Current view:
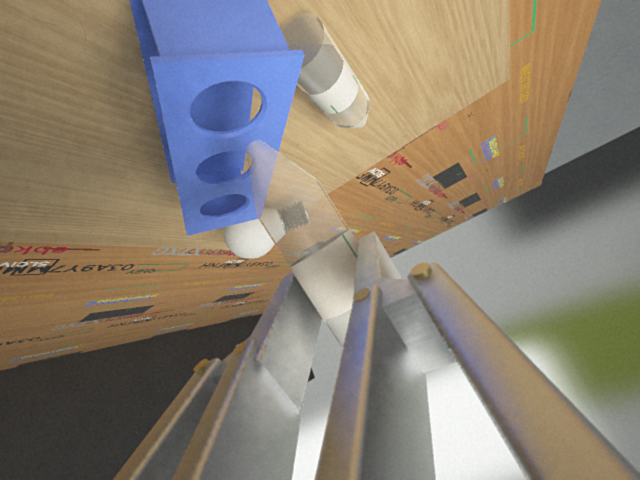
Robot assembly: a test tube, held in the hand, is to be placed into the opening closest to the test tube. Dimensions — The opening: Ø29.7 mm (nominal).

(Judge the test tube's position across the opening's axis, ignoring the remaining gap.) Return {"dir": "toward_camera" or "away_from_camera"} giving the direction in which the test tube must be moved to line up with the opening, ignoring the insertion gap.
{"dir": "away_from_camera"}
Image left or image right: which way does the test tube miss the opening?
Image right
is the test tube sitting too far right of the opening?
yes
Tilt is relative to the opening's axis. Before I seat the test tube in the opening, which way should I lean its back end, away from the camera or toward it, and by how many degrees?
Toward the camera, by 16.3 degrees.
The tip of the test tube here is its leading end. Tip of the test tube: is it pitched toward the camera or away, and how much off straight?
Toward, 16.3°
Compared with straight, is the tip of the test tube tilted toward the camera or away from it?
The tip is tilted 16.3° toward the camera.
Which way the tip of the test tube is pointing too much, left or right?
It points too much to the left.
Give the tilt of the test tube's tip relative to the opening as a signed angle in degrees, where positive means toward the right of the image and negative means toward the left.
-12.1°
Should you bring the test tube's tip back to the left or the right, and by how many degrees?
The right, 12.1°
